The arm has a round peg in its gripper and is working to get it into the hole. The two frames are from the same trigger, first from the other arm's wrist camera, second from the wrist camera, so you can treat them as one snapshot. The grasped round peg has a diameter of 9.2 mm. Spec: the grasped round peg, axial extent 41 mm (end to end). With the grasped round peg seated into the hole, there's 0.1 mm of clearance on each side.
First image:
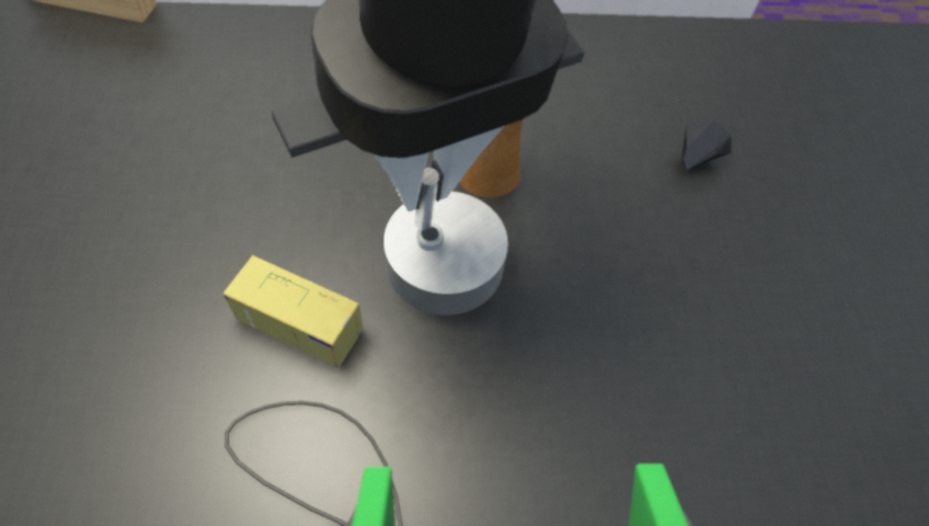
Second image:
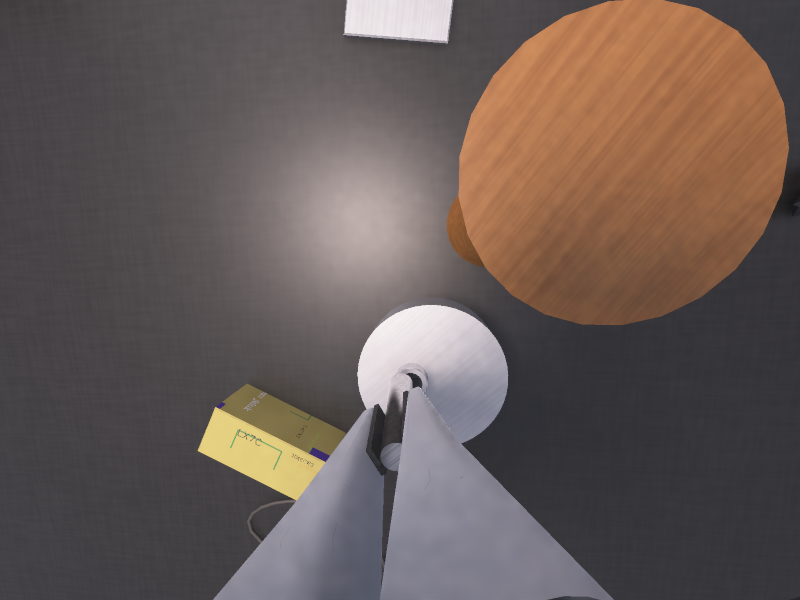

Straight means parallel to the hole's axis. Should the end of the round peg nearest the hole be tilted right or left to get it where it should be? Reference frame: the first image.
right
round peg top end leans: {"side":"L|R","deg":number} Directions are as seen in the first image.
{"side":"R","deg":3}
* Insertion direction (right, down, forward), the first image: [-0.06, 0.53, 0.84]
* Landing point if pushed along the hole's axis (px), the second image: [402, 377]
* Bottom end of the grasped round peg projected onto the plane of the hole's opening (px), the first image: [423, 229]
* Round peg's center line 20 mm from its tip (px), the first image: [425, 200]
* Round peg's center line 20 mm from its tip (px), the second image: [399, 413]
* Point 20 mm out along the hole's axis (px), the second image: [407, 406]
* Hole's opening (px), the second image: [410, 383]
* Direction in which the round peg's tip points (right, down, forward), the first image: [-0.12, 0.44, 0.89]
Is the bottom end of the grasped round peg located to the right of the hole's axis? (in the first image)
No
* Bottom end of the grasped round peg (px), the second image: [400, 384]
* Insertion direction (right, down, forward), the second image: [0.09, -0.15, 0.98]
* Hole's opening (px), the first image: [430, 233]
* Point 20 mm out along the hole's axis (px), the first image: [430, 210]
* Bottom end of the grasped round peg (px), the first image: [423, 221]
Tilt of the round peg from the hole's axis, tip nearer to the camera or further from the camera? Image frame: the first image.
Further
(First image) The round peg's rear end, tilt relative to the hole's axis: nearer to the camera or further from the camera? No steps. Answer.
Nearer
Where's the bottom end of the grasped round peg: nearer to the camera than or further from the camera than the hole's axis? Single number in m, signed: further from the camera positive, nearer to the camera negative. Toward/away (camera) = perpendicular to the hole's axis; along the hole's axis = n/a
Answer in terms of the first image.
0.0026
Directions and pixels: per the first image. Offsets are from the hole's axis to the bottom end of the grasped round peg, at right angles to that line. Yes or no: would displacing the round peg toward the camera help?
Yes
